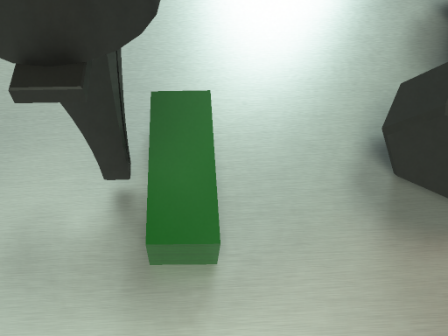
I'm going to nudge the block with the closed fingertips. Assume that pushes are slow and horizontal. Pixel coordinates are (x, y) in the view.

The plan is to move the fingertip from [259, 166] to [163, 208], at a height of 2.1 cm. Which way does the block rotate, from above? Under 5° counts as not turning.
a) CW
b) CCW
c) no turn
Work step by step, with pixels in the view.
In the view, it goes mostly left.
The center of mass is at [181, 172]. Projected to the push's height, it's at [181, 164].
The push's line passes below the center of mass.
Pushing left, below the center of mass, turns it clockwise.
Answer: a
